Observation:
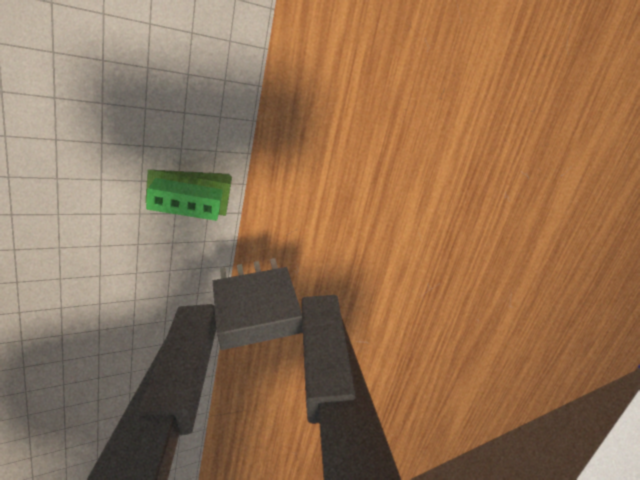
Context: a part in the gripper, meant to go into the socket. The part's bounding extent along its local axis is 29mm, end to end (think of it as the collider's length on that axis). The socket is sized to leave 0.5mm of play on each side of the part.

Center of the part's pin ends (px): (248, 265)
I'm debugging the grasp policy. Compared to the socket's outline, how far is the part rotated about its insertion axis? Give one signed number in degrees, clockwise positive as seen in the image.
-16°
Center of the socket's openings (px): (183, 205)
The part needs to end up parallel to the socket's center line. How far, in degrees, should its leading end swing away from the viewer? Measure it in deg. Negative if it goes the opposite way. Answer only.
5
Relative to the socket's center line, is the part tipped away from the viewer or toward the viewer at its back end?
Away
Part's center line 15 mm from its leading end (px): (254, 297)
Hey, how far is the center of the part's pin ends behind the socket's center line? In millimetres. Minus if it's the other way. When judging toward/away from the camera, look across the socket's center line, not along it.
6.9
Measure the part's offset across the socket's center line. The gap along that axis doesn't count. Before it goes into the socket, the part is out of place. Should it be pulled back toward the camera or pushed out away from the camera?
Pulled back
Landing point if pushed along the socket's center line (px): (249, 238)
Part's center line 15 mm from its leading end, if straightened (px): (246, 292)
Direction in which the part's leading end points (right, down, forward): [-0.25, -0.54, 0.80]
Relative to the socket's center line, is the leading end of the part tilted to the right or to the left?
Left
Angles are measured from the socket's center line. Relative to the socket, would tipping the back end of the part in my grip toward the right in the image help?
No
